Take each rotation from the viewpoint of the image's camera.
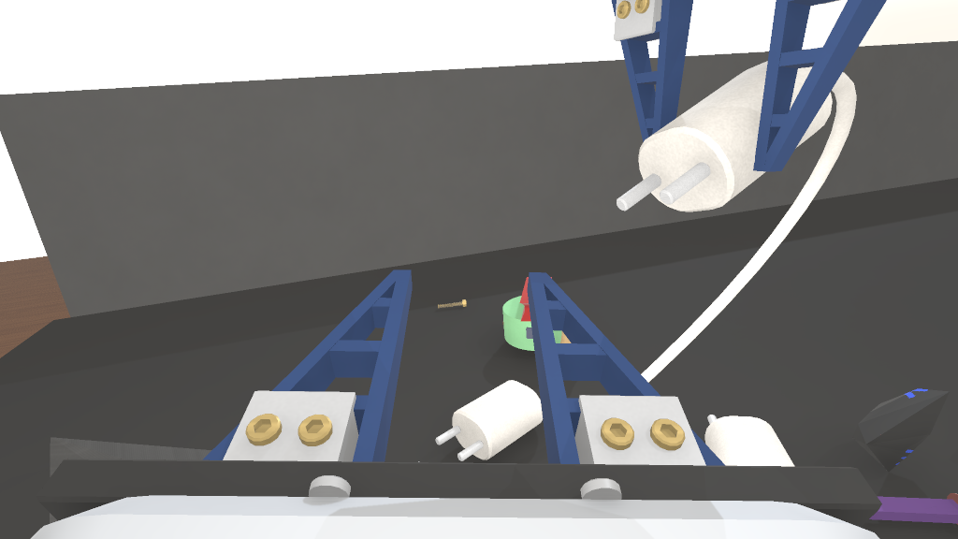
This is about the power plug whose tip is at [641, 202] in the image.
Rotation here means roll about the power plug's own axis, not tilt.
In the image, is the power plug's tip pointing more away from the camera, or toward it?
toward
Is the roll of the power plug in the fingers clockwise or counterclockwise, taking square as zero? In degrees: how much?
counterclockwise, 15°
